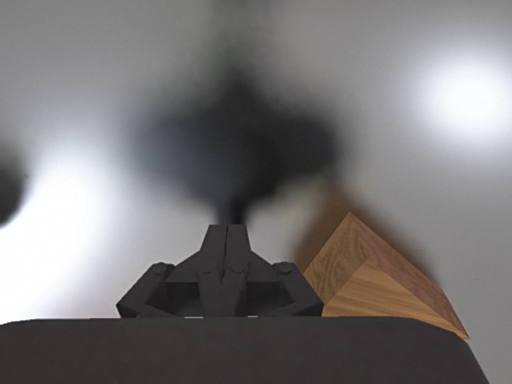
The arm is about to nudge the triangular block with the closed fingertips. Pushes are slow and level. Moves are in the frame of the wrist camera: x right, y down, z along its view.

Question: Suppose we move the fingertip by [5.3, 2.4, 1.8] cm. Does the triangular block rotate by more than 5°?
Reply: Yes
